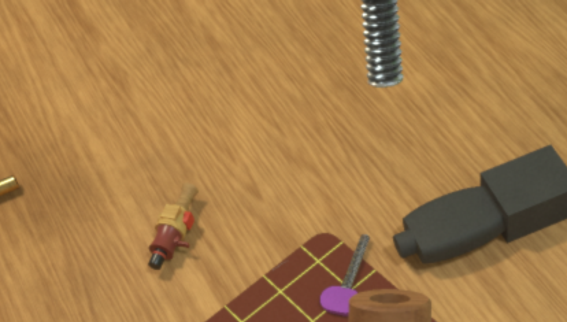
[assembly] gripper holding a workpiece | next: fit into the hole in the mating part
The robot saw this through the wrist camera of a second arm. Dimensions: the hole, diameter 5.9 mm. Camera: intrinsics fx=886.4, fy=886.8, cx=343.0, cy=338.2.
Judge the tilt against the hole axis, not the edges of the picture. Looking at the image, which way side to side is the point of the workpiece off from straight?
Right

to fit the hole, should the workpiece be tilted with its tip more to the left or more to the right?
left

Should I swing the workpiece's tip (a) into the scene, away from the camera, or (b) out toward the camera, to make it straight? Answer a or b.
b

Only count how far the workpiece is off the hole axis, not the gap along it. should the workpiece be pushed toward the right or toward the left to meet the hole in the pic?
toward the right
